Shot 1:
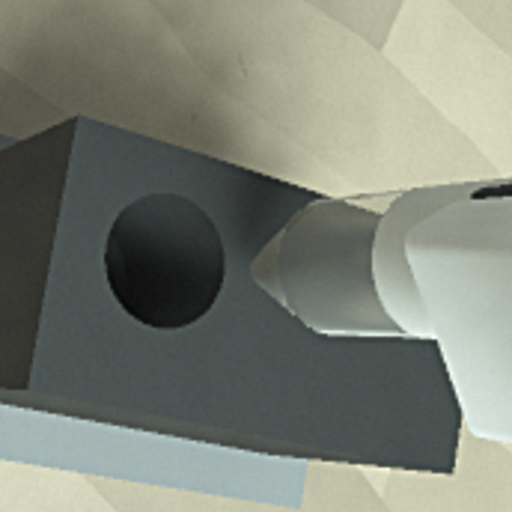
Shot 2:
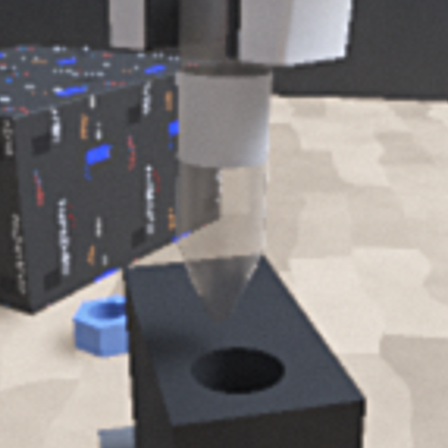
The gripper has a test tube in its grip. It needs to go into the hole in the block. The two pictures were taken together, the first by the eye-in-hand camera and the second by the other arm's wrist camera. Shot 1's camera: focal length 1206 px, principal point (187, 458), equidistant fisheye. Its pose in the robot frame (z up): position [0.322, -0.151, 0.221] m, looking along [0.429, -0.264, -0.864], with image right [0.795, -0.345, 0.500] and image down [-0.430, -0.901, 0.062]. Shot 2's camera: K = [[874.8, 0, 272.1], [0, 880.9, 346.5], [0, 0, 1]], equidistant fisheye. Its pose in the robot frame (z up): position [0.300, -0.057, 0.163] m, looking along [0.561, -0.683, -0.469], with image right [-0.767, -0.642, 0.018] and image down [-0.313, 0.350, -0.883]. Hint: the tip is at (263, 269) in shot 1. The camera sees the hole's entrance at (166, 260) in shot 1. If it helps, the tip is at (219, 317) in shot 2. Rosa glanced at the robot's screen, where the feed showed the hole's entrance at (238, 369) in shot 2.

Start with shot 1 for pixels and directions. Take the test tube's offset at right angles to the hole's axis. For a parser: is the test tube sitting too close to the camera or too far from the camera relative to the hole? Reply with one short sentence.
It is too far from the camera.

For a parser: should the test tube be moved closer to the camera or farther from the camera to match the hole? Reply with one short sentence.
It should be moved closer to the camera.

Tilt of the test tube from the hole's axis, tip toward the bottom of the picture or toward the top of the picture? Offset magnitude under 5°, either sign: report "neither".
neither
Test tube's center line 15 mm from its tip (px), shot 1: (331, 266)
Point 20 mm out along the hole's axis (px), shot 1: (246, 247)
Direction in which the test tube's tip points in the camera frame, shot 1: [-0.52, -0.10, 0.85]
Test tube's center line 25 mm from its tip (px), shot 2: (221, 199)
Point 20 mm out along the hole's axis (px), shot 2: (238, 276)
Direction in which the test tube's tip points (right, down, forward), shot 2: [-0.04, 0.90, 0.43]
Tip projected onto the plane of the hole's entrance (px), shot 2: (219, 343)
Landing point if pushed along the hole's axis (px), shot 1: (239, 272)

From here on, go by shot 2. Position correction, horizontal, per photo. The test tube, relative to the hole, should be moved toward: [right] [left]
Right

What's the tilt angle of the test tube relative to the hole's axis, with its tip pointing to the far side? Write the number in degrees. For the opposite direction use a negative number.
-2
